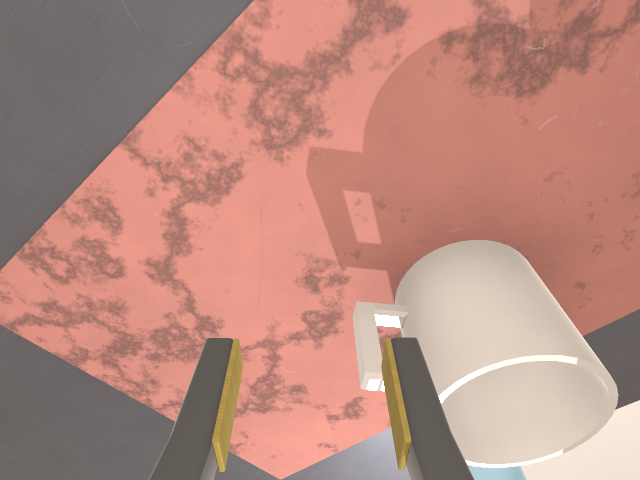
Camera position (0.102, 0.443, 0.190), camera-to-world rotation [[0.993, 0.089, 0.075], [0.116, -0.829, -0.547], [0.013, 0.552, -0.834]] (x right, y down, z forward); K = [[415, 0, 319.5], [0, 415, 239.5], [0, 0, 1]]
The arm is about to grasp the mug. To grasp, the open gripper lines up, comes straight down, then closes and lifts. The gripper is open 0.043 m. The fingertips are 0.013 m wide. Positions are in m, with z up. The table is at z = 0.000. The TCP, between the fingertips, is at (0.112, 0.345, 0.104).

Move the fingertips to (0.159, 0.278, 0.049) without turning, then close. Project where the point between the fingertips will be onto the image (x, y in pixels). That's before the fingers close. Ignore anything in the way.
(390, 364)

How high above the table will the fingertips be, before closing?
0.049 m

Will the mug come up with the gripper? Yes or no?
Yes
